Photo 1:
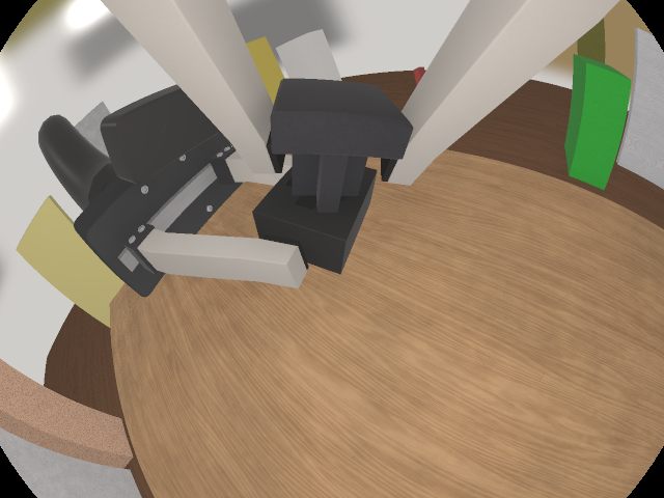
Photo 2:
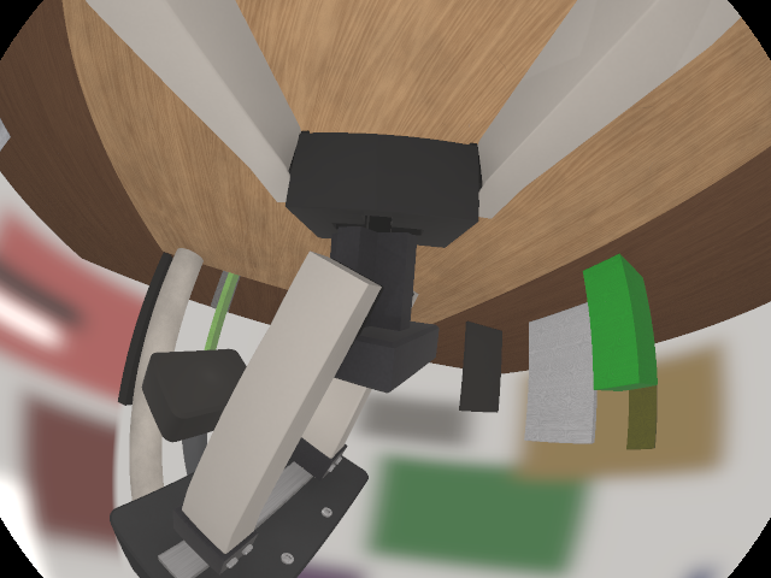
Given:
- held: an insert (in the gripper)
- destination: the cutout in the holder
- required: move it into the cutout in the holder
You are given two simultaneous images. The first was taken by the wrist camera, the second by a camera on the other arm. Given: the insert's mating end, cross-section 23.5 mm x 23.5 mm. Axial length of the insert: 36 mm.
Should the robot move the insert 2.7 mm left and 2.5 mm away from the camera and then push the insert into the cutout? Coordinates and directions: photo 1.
Not yet. Swing the insert's tail end 3 deg left, pivoting on its tip. Turn it 27 deg clockwise, as seen from its tail end. Then make that move, and push it straight in.
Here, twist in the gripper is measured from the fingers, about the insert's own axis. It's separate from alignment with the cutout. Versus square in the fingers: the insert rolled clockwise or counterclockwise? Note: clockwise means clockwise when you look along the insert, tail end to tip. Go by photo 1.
Counterclockwise
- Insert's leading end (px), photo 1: (324, 189)
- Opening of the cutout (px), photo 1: (317, 187)
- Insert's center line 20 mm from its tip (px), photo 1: (330, 141)
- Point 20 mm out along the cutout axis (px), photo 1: (318, 139)
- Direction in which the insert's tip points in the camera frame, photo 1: [-0.11, 0.58, 0.80]
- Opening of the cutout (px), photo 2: (378, 228)
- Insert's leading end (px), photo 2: (373, 234)
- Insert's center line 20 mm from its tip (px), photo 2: (367, 307)
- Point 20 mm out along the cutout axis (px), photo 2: (371, 304)
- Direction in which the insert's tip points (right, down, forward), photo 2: [0.08, -1.00, -0.04]
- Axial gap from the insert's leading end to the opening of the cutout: 0.9 mm
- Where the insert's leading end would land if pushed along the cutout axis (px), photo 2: (373, 231)
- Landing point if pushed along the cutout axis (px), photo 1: (324, 191)
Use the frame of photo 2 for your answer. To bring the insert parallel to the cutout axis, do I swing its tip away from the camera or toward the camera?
Away
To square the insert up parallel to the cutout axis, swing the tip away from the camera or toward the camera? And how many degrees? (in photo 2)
4 deg away
